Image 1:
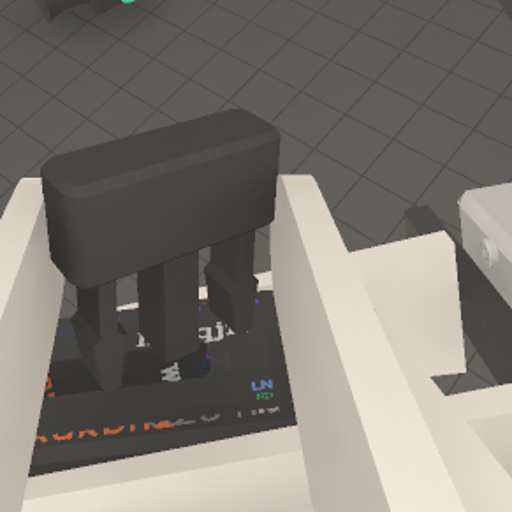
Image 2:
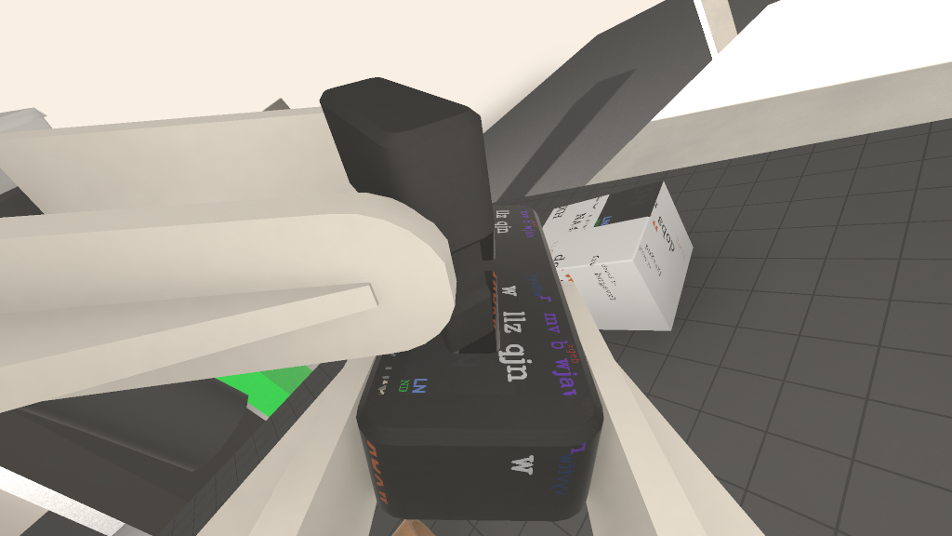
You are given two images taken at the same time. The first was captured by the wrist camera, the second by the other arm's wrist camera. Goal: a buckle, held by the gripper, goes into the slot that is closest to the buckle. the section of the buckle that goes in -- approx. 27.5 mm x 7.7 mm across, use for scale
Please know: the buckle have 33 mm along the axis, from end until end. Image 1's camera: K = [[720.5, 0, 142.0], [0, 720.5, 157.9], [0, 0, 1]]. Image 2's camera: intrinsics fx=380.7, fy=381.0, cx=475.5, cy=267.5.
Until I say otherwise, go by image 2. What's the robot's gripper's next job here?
Swing the buckle's tail end 8 degrees to the right and 9 degrees away from the viewer, pivoting on its leading end. Roll it 32 degrees clockwise, as seen from its tail end. Move the buckle 7.0 mm to the right and 8.7 mm away from the viewer. Then guide it straight in.
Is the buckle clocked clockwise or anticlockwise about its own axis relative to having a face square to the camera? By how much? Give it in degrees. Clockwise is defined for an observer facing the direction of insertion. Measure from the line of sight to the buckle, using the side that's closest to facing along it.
16 degrees anticlockwise
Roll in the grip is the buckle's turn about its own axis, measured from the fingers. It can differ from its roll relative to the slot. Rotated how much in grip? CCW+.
+32°
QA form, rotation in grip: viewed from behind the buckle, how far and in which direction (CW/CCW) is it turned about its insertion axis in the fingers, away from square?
32° CCW
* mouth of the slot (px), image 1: [120, 369]
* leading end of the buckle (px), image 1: [168, 343]
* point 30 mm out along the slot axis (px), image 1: [80, 200]
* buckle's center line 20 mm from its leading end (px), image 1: [166, 229]
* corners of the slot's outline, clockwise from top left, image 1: [38, 363], [209, 340], [211, 376], [27, 399]
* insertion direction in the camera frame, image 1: [0.19, 0.92, 0.33]
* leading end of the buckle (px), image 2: [437, 298]
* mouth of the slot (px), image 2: [475, 305]
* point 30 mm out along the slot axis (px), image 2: [472, 154]
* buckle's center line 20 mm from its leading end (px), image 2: [409, 194]
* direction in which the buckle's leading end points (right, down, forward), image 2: [0.14, 0.78, 0.61]
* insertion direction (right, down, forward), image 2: [0.02, 0.88, 0.48]
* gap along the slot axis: 7.8 mm
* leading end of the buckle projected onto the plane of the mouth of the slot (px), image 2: [440, 334]
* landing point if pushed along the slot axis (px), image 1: [177, 387]
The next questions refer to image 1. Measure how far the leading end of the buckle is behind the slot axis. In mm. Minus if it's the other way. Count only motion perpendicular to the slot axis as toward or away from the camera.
-7.7
